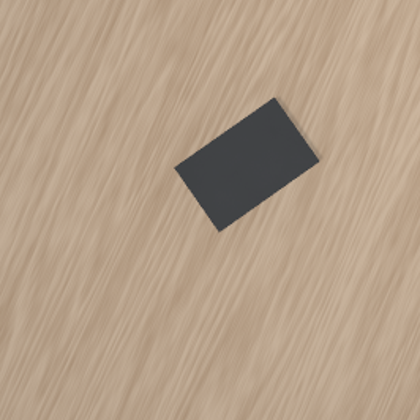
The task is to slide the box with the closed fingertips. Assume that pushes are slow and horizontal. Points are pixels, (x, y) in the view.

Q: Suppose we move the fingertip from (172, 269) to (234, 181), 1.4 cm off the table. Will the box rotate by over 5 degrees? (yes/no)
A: no
